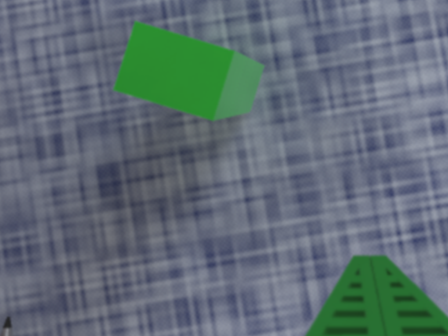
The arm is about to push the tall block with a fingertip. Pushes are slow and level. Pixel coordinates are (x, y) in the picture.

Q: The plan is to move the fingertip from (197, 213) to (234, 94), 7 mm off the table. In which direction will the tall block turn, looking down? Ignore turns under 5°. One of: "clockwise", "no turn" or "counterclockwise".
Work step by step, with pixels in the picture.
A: In the picture, it goes mostly up.
The center of mass is at (203, 75). Projected to the push's height, it's at (221, 78).
The push's line passes right of the center of mass.
Pushing up, right of the center of mass, turns it counterclockwise.
Answer: counterclockwise
